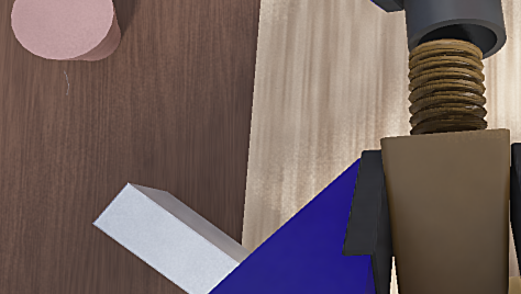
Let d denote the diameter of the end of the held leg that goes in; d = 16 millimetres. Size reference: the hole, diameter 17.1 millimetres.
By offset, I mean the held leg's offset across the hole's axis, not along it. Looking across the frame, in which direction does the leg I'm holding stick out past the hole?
To the left.
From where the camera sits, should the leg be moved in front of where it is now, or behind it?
behind
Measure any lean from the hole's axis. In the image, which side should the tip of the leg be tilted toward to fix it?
Left
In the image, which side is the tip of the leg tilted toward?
Right
